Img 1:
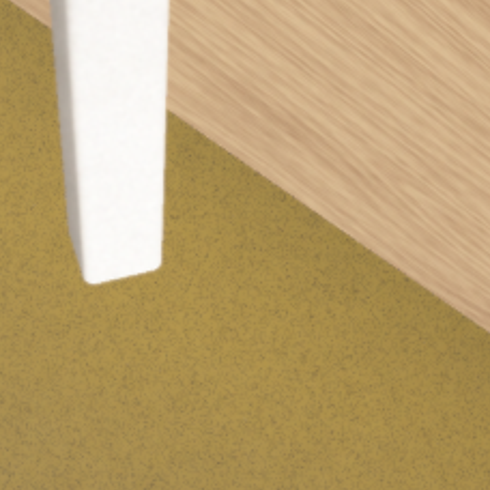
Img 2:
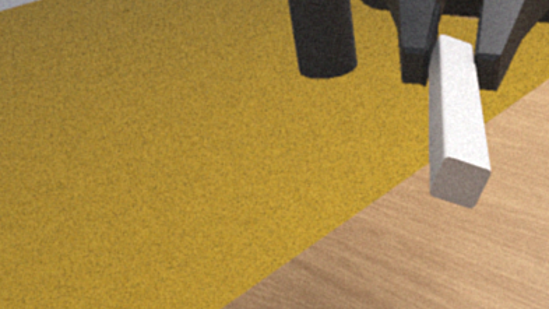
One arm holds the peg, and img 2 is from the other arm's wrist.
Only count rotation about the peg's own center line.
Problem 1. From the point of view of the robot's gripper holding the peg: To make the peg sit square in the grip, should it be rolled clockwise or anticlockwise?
clockwise
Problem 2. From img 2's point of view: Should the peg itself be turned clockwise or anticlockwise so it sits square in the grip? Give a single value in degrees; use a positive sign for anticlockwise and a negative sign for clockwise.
18
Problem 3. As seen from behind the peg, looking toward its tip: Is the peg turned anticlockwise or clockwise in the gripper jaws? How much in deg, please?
anticlockwise, 18 degrees
